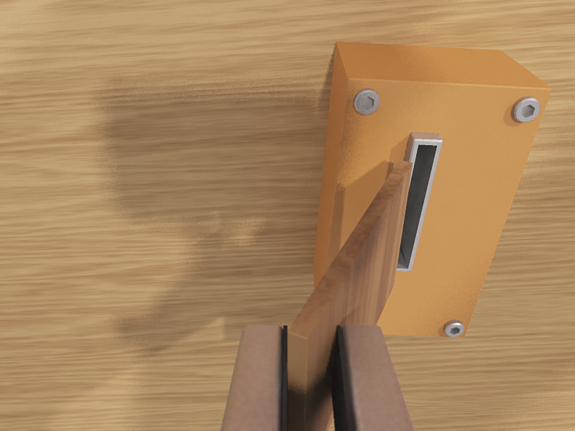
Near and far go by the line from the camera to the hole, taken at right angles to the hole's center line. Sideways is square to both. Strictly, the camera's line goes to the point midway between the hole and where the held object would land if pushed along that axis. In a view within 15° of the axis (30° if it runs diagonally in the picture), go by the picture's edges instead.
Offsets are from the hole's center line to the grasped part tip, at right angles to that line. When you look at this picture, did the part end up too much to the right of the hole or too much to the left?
left
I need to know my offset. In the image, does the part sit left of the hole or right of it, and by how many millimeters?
Left of it, 5.6 mm
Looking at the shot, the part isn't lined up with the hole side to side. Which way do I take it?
Right
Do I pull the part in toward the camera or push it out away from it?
Push it out away from the camera, 2.5 mm.
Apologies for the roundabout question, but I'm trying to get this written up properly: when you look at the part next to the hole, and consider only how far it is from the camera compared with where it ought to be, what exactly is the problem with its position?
It's too close to the camera
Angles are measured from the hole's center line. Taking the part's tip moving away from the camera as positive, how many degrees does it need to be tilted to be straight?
-11°
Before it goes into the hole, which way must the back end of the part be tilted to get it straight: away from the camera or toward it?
The back end must be tilted 11° away from the camera.
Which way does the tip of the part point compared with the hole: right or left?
Right
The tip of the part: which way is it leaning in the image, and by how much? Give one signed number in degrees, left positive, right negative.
-23°
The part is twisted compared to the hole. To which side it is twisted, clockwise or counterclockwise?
Counterclockwise
